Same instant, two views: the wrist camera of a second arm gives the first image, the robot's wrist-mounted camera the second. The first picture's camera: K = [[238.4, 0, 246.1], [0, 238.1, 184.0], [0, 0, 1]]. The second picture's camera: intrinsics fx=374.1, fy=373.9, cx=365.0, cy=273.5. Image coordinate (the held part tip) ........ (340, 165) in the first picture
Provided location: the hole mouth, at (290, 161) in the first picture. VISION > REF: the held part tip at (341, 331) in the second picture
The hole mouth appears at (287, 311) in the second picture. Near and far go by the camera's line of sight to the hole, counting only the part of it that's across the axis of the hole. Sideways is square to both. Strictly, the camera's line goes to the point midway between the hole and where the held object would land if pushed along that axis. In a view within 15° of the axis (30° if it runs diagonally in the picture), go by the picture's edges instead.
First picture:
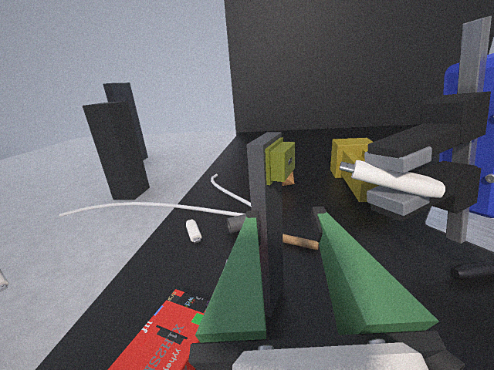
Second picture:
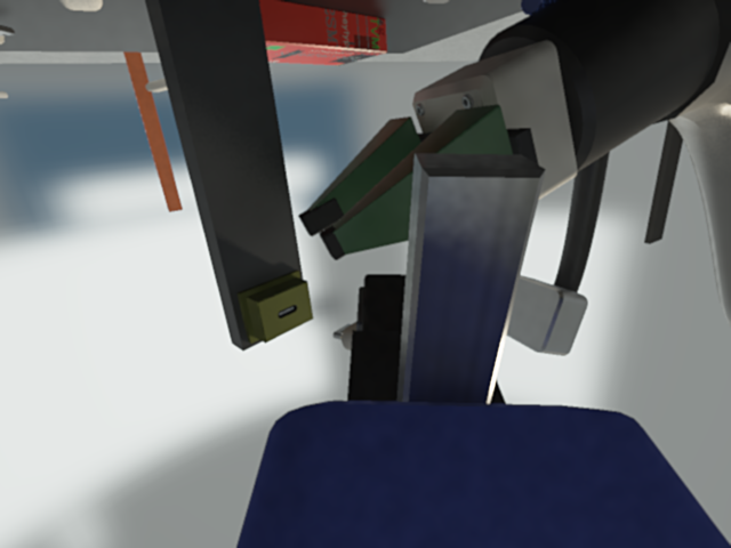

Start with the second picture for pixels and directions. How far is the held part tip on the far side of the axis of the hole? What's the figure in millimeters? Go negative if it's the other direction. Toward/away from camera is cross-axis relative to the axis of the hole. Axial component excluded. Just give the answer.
2.2

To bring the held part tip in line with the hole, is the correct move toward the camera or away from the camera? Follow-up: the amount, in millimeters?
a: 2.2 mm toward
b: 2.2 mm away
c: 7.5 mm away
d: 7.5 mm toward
a
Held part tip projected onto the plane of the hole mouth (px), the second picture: (293, 309)

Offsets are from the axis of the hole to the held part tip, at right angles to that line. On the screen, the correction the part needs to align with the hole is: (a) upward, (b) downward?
(b) downward

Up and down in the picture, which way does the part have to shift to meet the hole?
Down
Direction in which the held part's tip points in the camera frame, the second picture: [-0.67, -0.02, 0.74]
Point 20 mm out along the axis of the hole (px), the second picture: (321, 326)
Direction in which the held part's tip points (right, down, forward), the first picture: [-0.91, -0.28, 0.31]
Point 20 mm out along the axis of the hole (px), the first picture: (325, 163)
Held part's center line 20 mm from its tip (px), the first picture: (381, 175)

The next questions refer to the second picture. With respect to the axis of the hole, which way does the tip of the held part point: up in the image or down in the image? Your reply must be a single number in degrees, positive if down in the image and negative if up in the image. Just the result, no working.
8

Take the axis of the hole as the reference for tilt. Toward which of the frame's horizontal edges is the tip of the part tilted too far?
Toward the bottom edge
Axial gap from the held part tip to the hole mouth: 27.6 mm
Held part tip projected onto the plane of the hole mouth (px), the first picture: (289, 162)

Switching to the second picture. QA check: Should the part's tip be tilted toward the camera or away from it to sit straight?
The tip should be tilted 9° toward the camera.

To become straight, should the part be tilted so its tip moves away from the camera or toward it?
It should be tilted so its tip moves toward the camera.

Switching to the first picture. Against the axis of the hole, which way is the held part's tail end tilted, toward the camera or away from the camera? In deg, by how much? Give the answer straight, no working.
5° away
